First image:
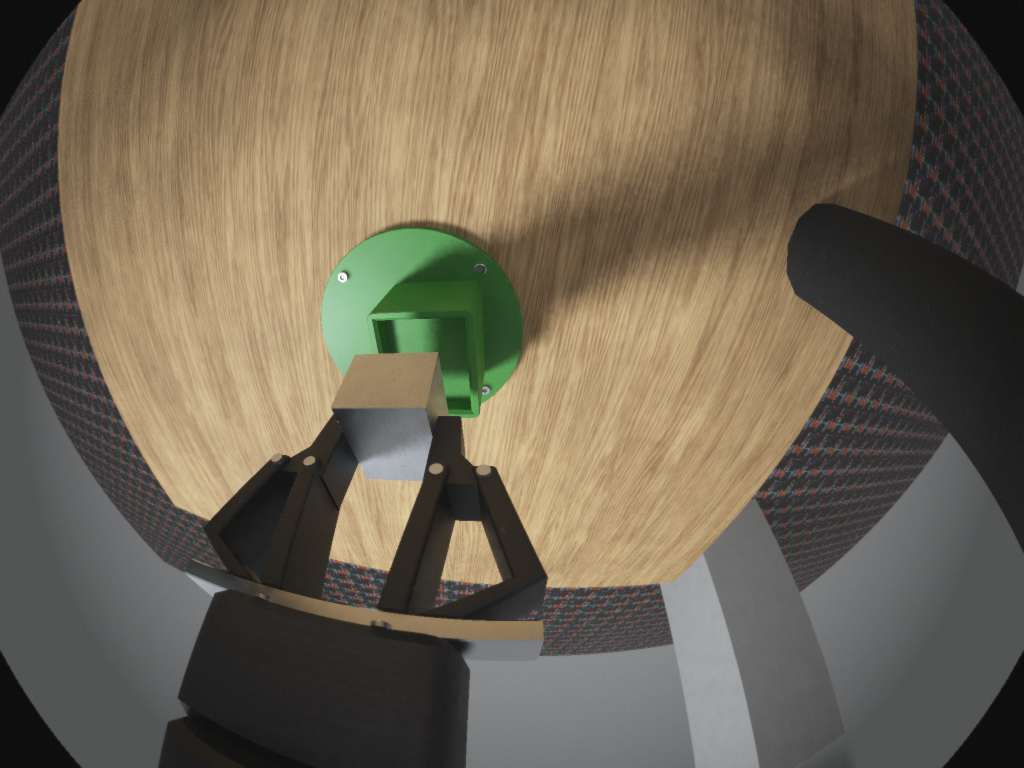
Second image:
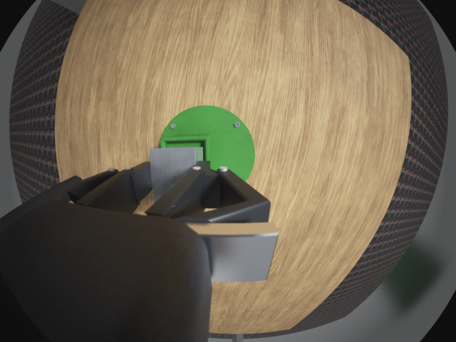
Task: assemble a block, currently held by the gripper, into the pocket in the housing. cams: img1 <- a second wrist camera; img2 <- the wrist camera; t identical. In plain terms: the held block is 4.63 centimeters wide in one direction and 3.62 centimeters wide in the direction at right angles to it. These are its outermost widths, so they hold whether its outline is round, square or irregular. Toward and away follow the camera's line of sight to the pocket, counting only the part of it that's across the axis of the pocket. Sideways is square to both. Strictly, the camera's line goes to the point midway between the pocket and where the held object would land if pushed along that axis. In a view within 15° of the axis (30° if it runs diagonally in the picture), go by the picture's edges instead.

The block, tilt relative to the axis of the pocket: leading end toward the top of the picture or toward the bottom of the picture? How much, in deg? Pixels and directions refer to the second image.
down, 8°
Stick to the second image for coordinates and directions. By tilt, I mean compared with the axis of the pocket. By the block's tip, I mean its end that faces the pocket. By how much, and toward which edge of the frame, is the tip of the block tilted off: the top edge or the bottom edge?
8° toward the bottom edge
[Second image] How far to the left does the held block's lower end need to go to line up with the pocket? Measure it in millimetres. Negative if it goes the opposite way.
5
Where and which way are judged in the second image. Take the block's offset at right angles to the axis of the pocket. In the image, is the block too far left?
No
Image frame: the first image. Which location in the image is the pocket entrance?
(425, 369)
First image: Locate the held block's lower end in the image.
(406, 393)
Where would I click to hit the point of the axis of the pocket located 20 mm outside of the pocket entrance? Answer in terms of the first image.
(416, 393)
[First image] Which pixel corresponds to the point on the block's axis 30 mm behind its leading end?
(392, 447)
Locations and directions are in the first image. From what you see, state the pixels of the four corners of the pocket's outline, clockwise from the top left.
(375, 322), (464, 319), (471, 411), (394, 410)
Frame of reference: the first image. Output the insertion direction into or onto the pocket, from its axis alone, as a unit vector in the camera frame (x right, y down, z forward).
[0.00, -0.56, 0.83]
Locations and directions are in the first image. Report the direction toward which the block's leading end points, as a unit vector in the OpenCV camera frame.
[-0.02, -0.68, 0.74]
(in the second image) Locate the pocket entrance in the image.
(184, 166)
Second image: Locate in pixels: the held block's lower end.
(184, 172)
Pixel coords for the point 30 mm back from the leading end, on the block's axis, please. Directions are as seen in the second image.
(172, 179)
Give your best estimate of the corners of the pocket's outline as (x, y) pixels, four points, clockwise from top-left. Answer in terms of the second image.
(164, 142), (204, 140), (205, 190), (168, 189)
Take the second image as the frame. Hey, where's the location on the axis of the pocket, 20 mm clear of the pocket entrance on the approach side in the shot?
(179, 172)
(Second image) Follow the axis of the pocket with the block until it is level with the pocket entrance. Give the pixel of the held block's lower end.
(189, 166)
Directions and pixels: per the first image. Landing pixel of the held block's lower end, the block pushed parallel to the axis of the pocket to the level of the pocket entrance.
(416, 369)
